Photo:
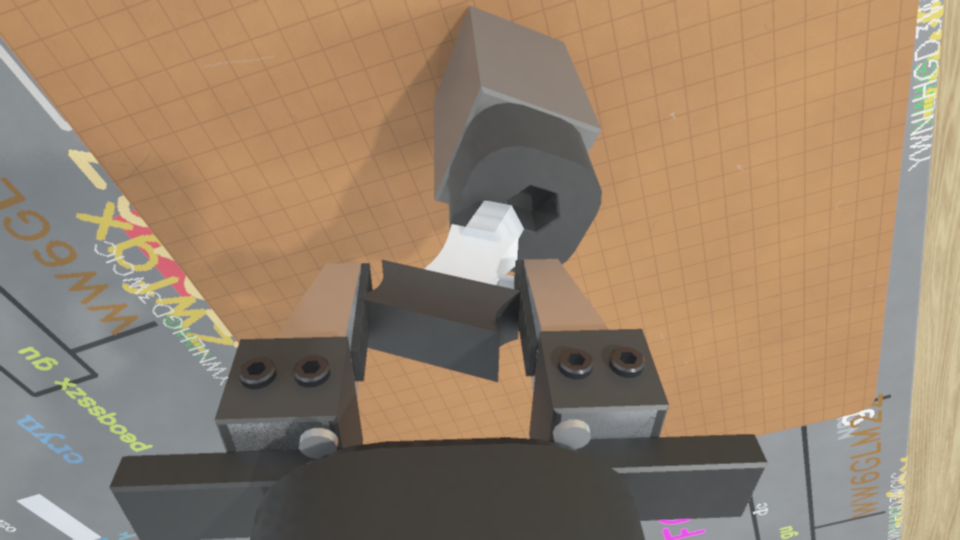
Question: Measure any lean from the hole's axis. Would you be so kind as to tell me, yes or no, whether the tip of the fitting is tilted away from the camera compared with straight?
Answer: Yes

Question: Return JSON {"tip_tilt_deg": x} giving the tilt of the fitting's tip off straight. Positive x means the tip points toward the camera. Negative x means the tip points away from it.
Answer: {"tip_tilt_deg": -6.8}

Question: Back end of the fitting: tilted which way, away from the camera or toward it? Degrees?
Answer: Toward the camera, 6.8°

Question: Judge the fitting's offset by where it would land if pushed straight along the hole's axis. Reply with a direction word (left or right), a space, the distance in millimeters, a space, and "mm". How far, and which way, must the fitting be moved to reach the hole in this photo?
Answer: right 9.1 mm

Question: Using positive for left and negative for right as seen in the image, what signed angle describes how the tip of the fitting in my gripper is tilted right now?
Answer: -22.0°

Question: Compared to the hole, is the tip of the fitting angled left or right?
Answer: Right.

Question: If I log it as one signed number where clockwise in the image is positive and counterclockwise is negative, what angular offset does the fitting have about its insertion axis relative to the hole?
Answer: -21.3°

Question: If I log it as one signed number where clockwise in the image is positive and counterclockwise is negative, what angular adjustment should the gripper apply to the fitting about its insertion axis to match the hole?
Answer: 21.3°

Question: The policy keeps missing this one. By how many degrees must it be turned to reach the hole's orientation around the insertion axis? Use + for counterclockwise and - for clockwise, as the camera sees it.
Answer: -21.3°
